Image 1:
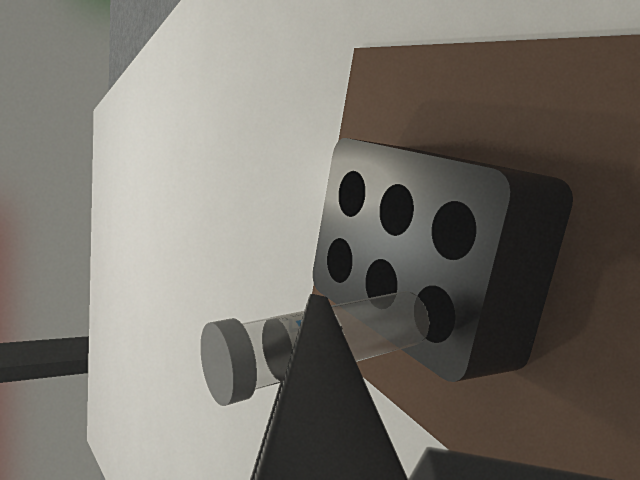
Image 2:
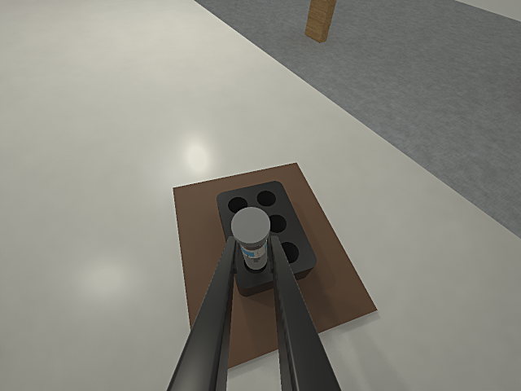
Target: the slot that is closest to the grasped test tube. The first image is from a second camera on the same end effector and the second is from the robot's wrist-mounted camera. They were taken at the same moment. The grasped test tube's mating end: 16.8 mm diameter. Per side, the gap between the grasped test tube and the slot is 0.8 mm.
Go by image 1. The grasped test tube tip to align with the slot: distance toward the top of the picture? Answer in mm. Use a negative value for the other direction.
0.5

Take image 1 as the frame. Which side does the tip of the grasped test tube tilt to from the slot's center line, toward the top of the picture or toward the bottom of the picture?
up

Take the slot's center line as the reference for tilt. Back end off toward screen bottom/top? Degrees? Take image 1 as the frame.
Toward screen bottom, 6°

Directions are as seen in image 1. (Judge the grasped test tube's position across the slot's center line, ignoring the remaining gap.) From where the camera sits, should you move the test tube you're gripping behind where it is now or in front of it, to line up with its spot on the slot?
Behind

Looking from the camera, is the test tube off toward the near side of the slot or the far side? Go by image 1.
Near side
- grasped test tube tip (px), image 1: (411, 317)
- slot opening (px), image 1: (433, 313)
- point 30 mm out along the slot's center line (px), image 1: (359, 320)
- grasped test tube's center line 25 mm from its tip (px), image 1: (347, 332)
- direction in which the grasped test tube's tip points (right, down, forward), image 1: [0.83, -0.09, 0.55]
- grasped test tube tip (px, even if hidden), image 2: (256, 258)
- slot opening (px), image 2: (255, 262)
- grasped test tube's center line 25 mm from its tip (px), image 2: (254, 248)
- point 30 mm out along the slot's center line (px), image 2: (257, 247)
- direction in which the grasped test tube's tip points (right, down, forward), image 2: [0.03, 0.51, 0.86]
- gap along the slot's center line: 10.3 mm
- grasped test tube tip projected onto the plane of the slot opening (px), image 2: (255, 263)
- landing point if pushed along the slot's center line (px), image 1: (435, 315)
